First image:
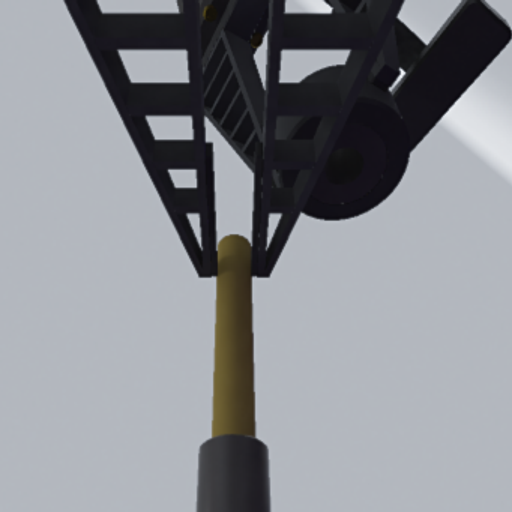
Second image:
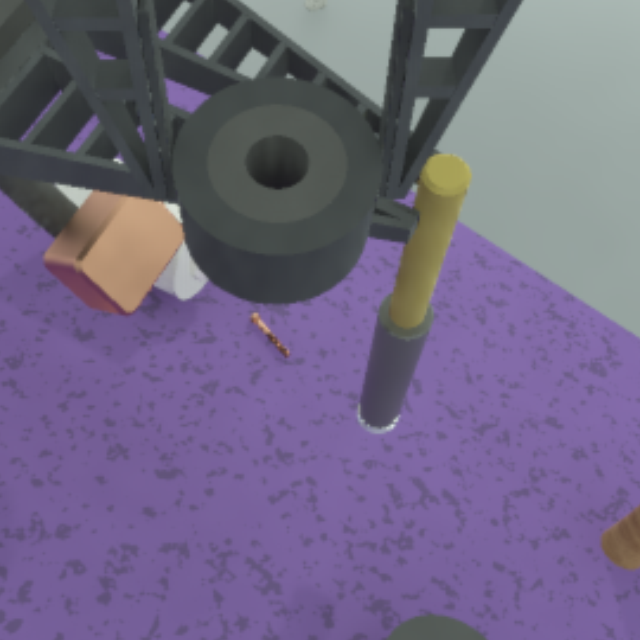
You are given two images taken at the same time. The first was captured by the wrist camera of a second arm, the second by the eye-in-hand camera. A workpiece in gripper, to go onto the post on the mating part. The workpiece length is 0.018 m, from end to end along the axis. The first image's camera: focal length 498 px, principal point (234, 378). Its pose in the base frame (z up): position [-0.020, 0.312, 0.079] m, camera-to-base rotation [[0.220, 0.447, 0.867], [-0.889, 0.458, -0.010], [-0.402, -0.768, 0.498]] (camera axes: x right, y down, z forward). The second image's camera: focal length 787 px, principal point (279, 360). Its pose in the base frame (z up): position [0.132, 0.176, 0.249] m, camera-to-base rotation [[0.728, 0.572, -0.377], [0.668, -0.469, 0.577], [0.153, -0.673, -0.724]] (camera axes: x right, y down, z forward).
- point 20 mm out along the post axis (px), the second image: (468, 96)
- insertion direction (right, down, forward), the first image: [0.00, 0.83, -0.57]
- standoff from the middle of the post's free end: 4.2 mm
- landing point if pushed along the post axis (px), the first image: (345, 177)
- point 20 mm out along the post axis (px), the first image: (234, 199)
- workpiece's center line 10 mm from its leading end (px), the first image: (337, 145)
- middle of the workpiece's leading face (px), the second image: (275, 222)
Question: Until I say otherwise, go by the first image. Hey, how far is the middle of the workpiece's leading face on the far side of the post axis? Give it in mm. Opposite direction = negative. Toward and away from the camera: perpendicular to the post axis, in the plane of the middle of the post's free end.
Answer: -16.0
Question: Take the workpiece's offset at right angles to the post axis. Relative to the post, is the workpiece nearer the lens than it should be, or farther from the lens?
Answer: Nearer
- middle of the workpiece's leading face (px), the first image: (343, 166)
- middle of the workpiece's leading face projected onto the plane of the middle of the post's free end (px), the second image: (276, 235)
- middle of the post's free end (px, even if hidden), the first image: (234, 245)
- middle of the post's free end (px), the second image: (447, 171)
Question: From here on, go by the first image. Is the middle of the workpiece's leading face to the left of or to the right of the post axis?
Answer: right
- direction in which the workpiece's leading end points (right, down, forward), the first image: [0.02, 0.80, -0.60]
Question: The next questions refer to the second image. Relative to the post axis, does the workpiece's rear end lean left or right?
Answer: right
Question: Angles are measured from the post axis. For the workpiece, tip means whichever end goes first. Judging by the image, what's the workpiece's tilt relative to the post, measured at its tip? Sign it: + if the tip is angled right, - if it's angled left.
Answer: -3°
